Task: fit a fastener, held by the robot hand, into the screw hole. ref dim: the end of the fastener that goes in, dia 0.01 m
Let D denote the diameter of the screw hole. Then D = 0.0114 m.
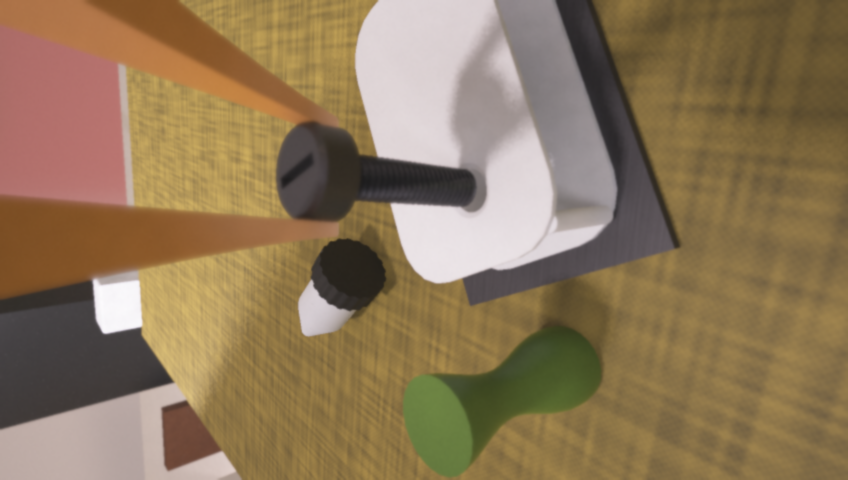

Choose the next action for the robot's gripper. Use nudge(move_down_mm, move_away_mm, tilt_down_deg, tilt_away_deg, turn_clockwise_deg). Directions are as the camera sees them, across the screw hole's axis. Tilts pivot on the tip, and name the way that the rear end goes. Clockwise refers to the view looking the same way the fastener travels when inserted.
nudge(0.7, 0.8, 6, 1, 0)
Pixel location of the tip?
(463, 188)
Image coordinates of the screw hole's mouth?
(468, 190)
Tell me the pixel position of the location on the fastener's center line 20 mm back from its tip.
(402, 182)
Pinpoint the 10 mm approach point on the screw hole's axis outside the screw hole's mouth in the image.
(440, 192)
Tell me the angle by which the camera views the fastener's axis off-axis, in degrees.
43.2
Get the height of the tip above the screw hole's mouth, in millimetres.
2.6
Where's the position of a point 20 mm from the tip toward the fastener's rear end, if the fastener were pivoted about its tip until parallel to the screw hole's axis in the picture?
(401, 191)
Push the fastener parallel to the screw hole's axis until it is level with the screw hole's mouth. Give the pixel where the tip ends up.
(470, 188)
